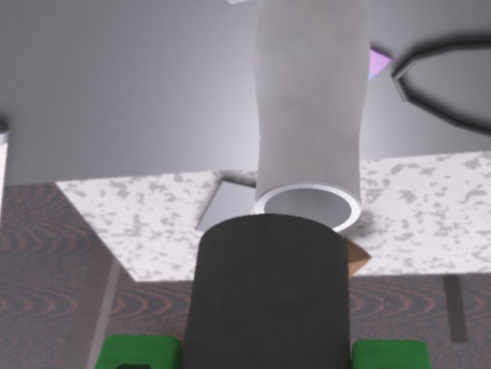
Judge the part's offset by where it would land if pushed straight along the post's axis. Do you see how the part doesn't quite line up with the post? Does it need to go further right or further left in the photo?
It needs to go further right.
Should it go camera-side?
No.
